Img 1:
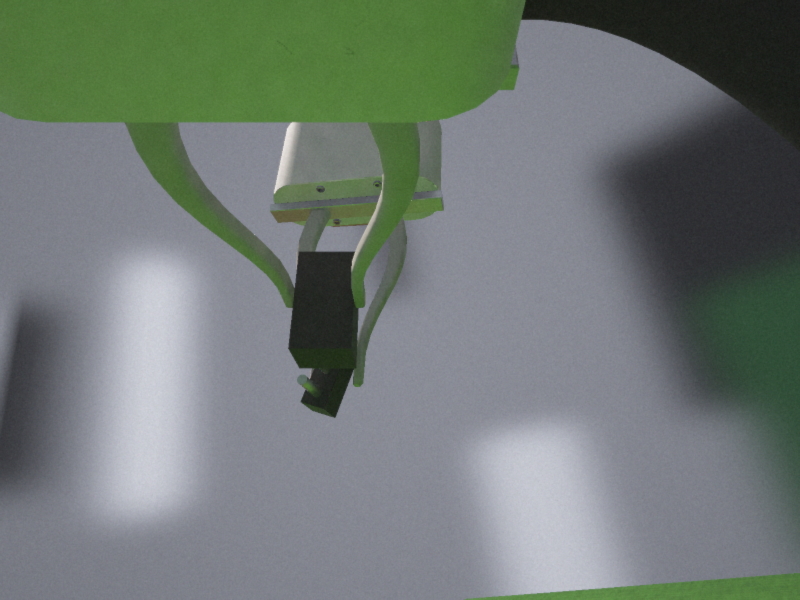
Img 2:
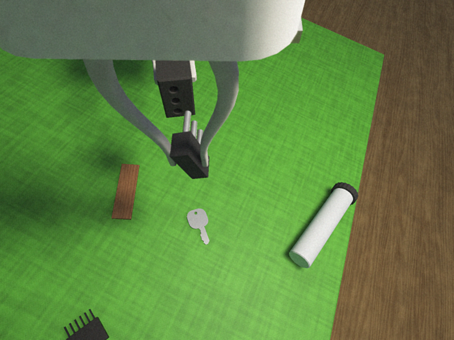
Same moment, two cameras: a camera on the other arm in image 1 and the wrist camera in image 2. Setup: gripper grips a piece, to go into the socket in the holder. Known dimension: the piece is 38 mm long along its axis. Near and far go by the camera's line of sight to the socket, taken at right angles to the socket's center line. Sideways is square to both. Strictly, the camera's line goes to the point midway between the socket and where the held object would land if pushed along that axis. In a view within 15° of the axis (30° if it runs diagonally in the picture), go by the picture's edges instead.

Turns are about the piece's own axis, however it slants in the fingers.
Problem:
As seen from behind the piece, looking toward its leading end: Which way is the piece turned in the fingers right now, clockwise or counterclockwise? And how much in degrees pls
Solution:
counterclockwise, 16°
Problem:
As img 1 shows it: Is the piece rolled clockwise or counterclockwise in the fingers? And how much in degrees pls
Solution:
clockwise, 16°
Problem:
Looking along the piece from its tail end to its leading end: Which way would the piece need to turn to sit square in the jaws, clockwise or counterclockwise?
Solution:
clockwise
